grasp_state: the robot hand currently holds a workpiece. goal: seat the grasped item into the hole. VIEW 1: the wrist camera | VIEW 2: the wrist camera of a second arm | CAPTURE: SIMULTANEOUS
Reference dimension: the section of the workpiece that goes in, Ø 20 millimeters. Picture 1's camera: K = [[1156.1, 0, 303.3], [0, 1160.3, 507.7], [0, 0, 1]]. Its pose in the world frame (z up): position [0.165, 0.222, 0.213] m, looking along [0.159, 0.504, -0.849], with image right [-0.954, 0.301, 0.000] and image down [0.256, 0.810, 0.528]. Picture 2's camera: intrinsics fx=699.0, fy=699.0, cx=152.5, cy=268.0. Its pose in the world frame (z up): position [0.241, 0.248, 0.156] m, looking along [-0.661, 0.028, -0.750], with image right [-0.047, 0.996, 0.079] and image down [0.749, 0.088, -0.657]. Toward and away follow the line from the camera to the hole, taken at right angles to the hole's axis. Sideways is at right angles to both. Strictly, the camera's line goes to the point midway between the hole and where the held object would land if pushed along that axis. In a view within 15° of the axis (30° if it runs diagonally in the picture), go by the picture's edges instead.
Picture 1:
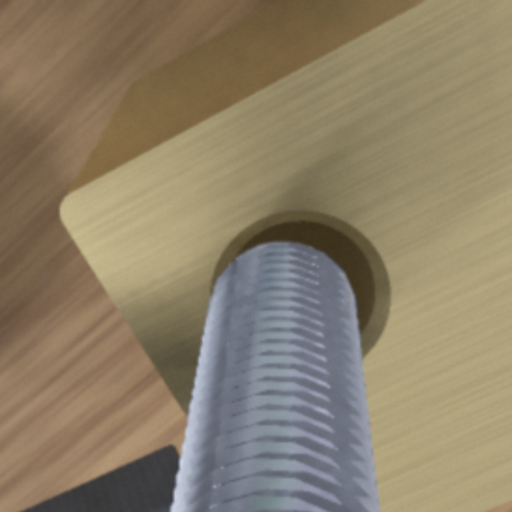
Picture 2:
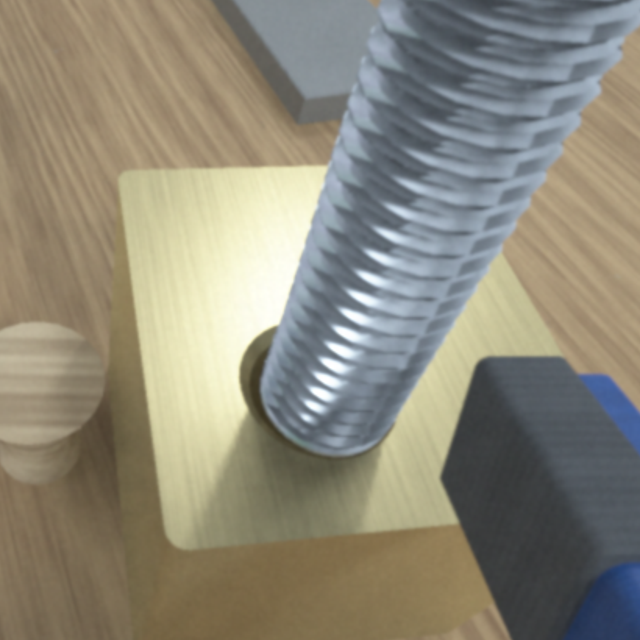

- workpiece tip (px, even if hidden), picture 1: (283, 310)
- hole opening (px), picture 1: (300, 299)
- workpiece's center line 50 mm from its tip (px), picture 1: (277, 495)
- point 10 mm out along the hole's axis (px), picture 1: (300, 329)
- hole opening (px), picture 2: (318, 384)
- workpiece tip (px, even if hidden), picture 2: (324, 398)
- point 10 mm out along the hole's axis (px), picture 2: (336, 346)
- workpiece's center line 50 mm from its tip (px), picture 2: (449, 122)
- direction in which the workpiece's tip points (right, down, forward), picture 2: [-0.06, 0.67, 0.74]
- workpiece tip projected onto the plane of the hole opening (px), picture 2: (323, 399)
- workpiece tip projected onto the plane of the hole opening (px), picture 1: (283, 309)
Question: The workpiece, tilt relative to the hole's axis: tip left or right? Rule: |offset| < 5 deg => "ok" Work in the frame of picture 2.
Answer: ok
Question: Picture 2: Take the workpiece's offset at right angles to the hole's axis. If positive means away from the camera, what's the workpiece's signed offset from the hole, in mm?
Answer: -2.1 mm
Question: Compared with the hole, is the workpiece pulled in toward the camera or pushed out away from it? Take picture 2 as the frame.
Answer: Pulled in
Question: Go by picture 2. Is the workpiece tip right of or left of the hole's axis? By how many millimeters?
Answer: right, 1.7 mm
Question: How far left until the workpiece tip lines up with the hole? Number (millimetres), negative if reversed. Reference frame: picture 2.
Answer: 1.7
